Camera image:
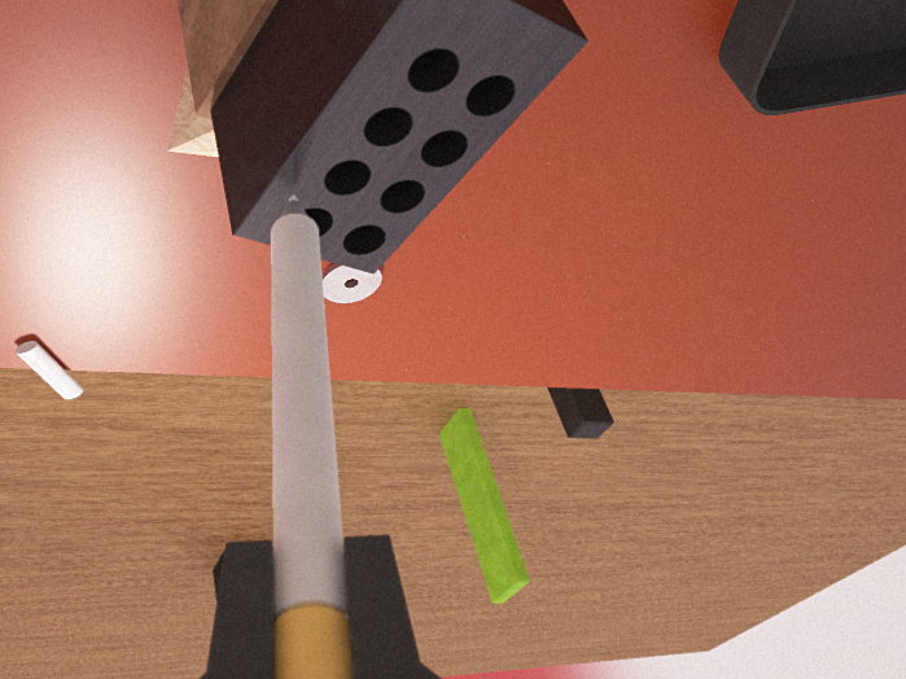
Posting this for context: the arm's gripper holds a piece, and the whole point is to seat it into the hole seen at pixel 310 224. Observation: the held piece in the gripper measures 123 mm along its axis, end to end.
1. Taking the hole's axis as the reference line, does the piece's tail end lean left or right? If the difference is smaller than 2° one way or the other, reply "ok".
left
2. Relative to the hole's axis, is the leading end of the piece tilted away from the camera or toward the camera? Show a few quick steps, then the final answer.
If it were straight, the piece would be seen about 46° from end-on
It's seen about 34° from end-on
Its tail end leans 46 - 34 = 12° toward the camera, so its leading end points away from the camera
Answer: away
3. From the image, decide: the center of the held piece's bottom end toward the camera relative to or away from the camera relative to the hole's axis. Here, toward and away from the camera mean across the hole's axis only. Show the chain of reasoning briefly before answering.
Leading end at (293, 196), hole at (310, 224)
Gap along the axis ≈ 1.4 mm
Pushed straight in, it lands at (292, 192)
Its miss has a component of 34.9 px toward the camera
Scale that way ≈ 2.79 px/mm
Offset = 34.9 / 2.79 = 12.5 mm
Answer: toward
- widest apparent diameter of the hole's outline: 45 px
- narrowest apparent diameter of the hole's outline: 31 px
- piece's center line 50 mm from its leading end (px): (299, 337)
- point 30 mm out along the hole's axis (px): (334, 317)
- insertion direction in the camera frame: [-0.17, -0.78, 0.61]
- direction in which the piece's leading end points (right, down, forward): [-0.02, -0.65, 0.76]
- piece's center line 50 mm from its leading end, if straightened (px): (334, 366)
